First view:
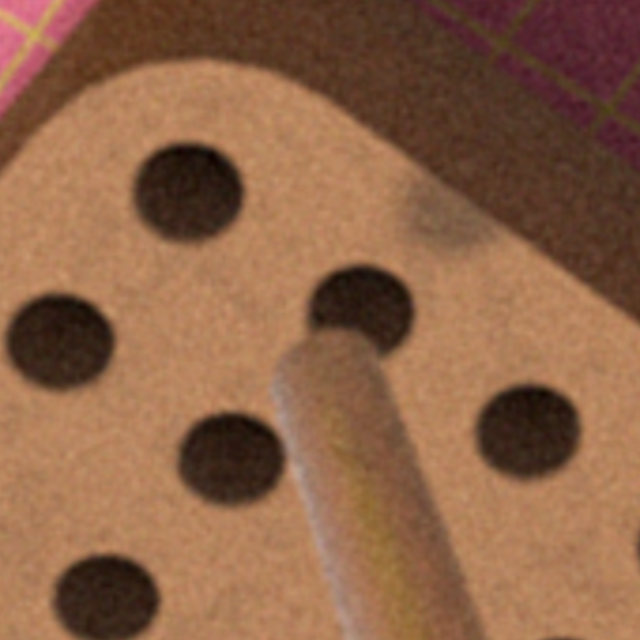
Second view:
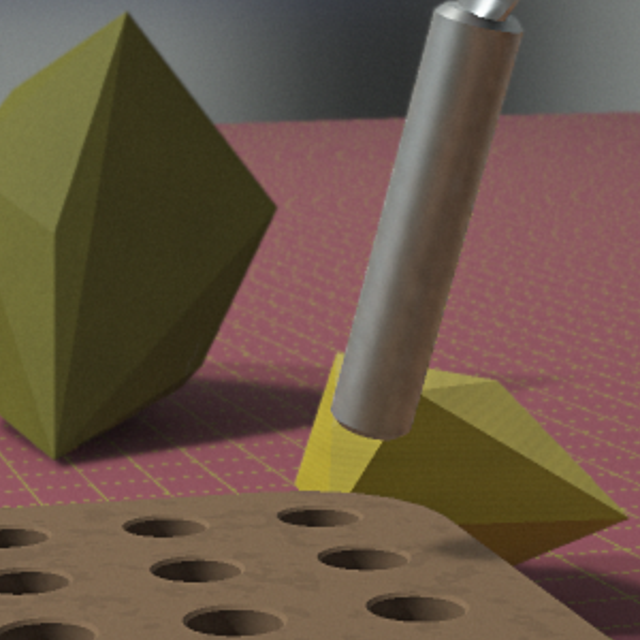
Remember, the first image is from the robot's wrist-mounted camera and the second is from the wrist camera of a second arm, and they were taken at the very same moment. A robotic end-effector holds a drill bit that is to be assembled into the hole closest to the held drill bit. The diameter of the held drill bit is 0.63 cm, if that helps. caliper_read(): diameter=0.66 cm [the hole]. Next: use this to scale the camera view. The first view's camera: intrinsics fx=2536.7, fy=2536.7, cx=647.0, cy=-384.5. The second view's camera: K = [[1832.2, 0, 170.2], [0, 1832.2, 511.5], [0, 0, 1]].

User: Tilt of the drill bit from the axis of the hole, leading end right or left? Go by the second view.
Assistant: Left
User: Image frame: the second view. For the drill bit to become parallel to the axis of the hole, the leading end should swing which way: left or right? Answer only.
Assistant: Right
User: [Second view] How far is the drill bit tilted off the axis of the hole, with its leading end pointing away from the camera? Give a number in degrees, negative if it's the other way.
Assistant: 9.7
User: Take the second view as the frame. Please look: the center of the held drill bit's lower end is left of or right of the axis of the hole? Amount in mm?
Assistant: Right, 0.2 mm
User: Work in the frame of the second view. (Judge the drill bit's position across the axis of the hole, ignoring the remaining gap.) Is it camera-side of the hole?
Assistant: No.
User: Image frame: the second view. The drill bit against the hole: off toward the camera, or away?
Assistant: away
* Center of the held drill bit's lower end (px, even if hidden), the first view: [324, 372]
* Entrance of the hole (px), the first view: [362, 314]
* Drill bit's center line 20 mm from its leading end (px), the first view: [400, 591]
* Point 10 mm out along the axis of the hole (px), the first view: [346, 409]
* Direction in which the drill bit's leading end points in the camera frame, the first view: [-0.30, -0.26, 0.92]
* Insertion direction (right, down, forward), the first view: [-0.02, -0.27, 0.96]
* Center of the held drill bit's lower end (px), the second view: [368, 426]
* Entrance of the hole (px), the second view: [364, 557]
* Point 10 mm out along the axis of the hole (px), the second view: [365, 428]
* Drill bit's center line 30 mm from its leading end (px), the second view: [475, 33]
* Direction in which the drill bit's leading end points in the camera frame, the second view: [-0.20, 0.89, 0.42]
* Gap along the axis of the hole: 9.7 mm
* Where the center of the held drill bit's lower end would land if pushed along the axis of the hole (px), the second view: [367, 548]
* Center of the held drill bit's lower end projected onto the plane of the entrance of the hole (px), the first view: [341, 282]
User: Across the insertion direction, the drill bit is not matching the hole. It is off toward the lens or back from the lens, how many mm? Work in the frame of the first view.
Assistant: Toward the lens, 1.9 mm.
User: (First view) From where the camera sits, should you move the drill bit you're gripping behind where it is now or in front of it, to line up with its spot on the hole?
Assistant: Behind
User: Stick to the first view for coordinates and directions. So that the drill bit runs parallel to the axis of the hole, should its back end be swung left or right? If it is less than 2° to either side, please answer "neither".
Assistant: Left
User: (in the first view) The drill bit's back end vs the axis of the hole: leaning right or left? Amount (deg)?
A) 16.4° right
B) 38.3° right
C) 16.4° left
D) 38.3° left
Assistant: A
